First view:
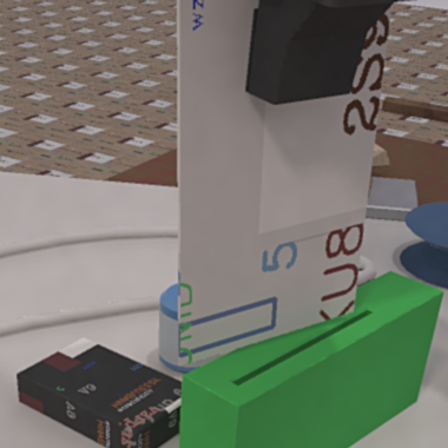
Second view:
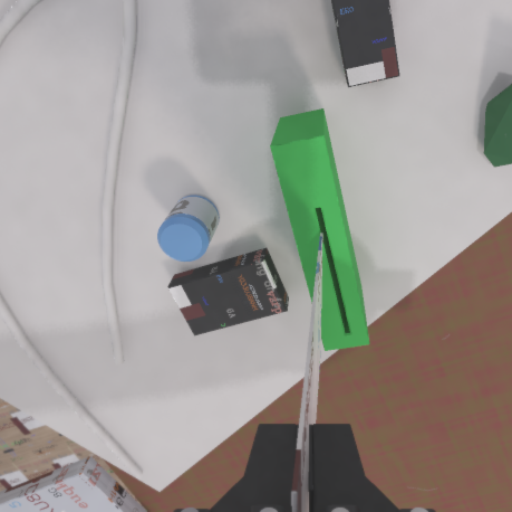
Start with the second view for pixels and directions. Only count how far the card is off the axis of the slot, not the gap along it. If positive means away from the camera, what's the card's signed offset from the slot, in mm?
+8.2 mm

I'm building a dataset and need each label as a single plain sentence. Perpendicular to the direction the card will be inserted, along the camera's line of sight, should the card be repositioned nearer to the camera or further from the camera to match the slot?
It should be repositioned nearer to the camera.

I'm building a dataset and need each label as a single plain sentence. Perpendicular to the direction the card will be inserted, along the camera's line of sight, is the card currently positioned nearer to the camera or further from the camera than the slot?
It is positioned further from the camera.

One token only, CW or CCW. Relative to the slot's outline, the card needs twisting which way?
CCW

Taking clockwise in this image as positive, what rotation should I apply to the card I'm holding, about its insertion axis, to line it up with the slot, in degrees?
-13°

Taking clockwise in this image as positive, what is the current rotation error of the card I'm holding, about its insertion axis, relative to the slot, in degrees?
+13°

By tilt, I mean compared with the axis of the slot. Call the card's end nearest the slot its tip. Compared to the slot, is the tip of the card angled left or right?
Right.

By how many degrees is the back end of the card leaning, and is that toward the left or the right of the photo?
3°, toward the left.

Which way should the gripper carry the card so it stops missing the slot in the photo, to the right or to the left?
It should carry it to the right.

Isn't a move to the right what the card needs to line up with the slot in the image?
Yes
